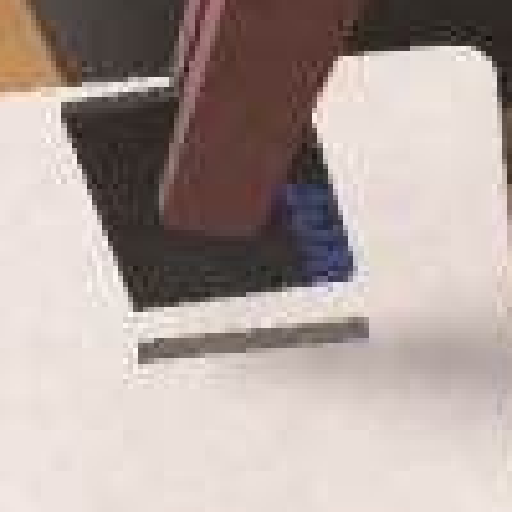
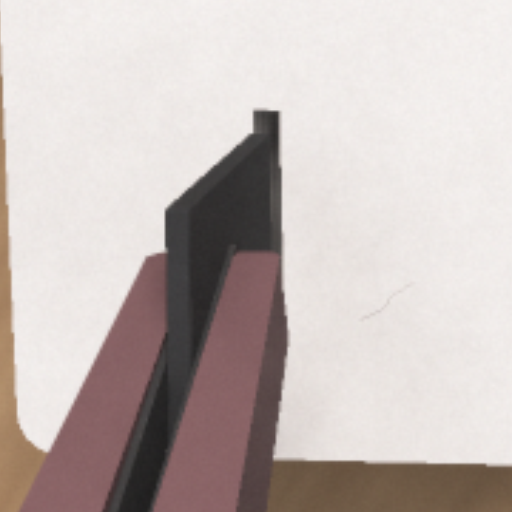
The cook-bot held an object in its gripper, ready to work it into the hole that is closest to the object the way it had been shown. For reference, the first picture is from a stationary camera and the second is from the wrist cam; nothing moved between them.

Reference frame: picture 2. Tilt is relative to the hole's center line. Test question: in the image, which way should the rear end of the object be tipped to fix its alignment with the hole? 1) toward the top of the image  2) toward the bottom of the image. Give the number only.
2

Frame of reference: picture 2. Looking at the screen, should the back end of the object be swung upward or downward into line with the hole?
downward

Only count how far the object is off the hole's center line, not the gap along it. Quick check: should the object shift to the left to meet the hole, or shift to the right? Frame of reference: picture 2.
It should shift to the left.

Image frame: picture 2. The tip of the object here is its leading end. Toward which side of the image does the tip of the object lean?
Left
